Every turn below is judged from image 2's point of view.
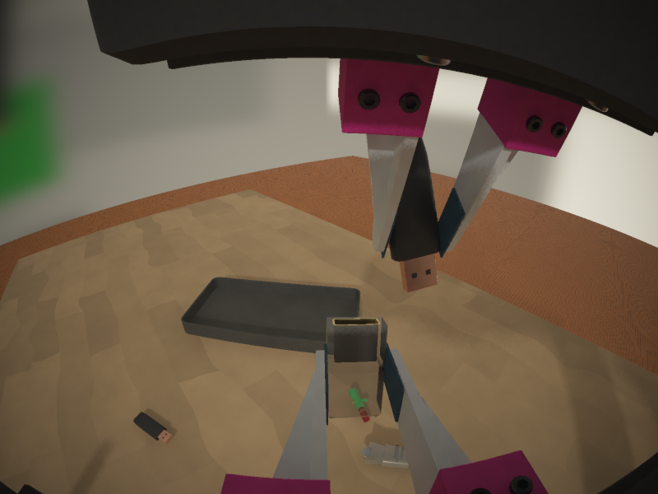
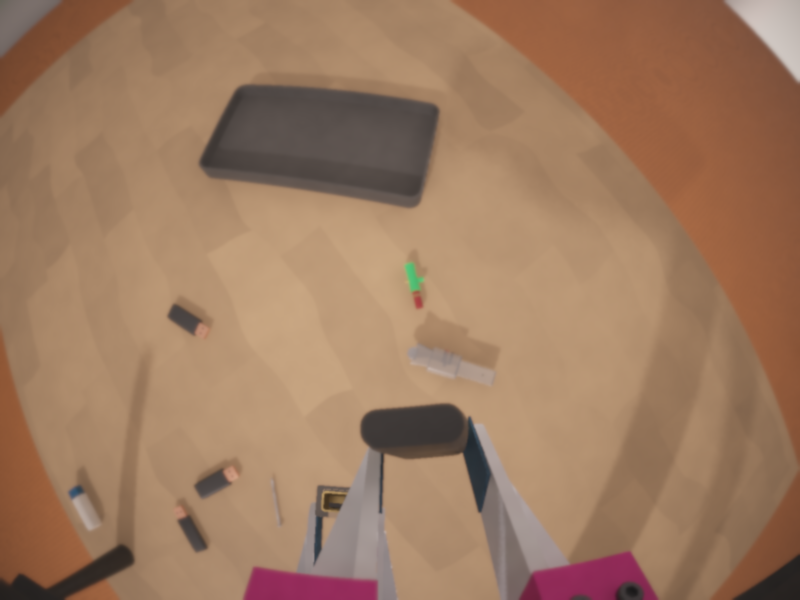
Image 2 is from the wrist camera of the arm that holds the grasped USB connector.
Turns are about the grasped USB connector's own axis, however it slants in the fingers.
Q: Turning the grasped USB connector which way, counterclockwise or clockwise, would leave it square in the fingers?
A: Clockwise
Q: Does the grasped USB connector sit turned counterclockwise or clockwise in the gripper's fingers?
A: Counterclockwise
